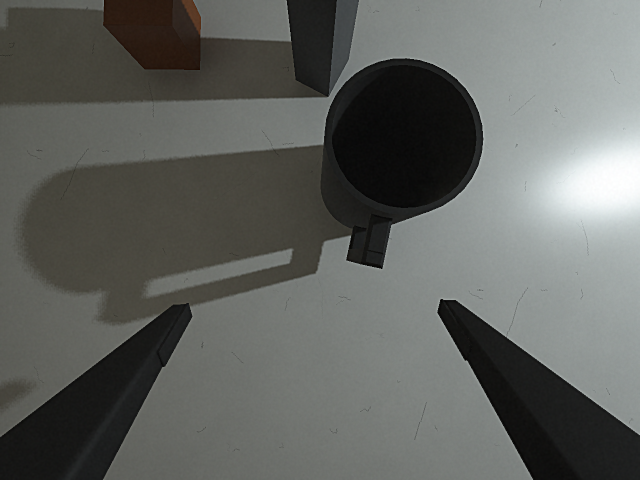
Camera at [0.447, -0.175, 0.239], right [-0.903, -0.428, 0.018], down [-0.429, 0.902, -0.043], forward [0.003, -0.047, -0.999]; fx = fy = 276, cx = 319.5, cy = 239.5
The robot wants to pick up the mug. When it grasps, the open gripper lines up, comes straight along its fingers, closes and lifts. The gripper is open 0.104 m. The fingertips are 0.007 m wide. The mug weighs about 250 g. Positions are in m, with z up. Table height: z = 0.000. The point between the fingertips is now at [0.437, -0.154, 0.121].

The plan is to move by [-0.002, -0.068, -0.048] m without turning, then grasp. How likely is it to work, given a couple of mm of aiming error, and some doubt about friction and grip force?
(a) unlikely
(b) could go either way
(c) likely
b
